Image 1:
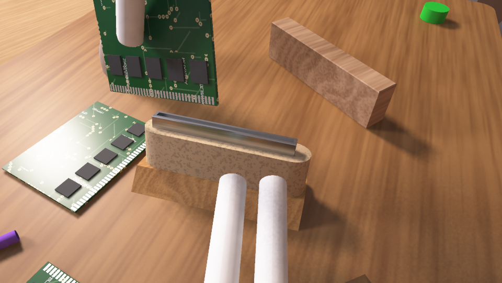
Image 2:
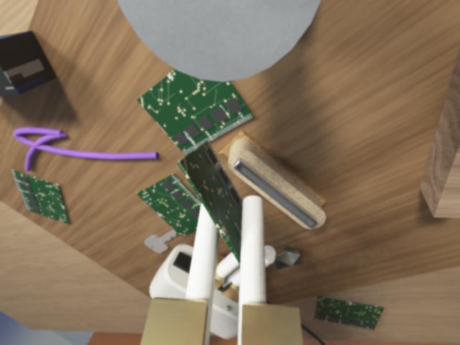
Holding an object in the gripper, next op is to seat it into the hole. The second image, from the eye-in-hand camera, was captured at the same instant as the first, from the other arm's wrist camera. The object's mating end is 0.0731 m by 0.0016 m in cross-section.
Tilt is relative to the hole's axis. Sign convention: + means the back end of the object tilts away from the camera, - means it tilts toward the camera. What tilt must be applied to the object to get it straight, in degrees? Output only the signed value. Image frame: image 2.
+11.0

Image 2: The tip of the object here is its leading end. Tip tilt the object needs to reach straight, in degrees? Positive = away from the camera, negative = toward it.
-11.0°

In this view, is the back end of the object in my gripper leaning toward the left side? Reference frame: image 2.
Yes

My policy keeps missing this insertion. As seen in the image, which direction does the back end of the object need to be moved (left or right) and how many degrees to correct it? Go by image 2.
Right, 3.1 degrees

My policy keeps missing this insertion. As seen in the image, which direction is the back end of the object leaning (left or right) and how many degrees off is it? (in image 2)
Left, 3.1 degrees

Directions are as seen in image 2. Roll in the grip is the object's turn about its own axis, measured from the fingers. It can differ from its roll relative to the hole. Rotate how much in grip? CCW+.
-31.5°

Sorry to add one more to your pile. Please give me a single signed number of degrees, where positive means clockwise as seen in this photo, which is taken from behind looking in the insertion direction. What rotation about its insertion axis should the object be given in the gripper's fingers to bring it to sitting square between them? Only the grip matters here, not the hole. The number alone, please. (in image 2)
31.5

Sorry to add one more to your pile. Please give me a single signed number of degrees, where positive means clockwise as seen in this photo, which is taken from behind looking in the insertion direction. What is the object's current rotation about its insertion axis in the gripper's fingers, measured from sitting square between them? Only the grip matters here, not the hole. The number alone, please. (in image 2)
-31.5

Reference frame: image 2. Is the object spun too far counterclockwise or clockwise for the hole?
Clockwise

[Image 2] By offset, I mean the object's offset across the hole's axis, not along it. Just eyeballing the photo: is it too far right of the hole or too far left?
It's too far left.

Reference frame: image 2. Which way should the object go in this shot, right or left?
It should go right.

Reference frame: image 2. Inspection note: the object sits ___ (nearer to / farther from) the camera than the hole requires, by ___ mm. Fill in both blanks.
Nearer to, 17 mm
